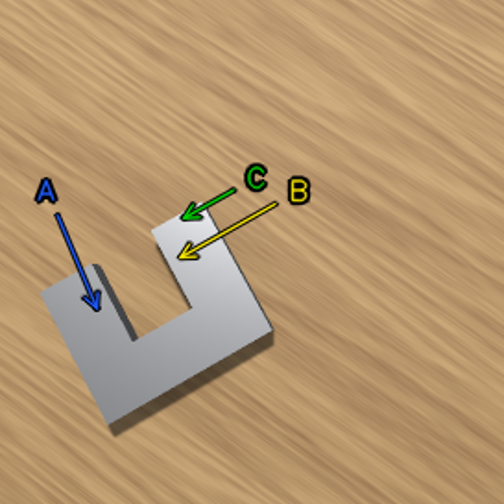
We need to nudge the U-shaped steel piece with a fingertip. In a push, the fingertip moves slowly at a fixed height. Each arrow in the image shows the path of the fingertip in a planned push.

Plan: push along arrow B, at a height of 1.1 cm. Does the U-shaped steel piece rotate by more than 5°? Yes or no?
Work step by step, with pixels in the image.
The push goes from [275, 203] to [180, 257].
In the image, it goes mostly left.
The center of mass is at [162, 318].
The push's line passes above the center of mass.
Pushing left, above the center of mass, turns it counterclockwise.
Answer: Yes
